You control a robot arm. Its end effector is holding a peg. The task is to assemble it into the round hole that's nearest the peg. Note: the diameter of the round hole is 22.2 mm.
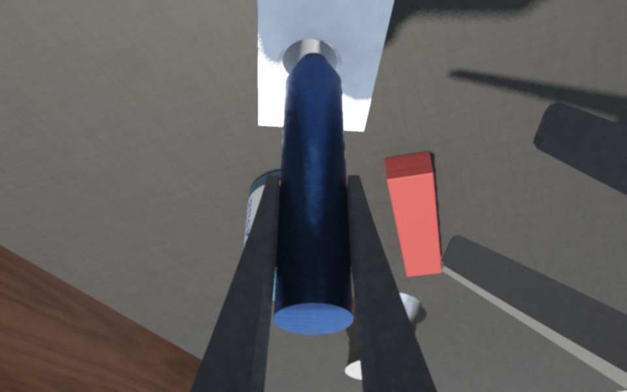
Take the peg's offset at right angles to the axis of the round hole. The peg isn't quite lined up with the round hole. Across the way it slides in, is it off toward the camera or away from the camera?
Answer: toward
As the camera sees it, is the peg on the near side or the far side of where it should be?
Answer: the near side
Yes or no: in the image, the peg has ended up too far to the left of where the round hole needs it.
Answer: No
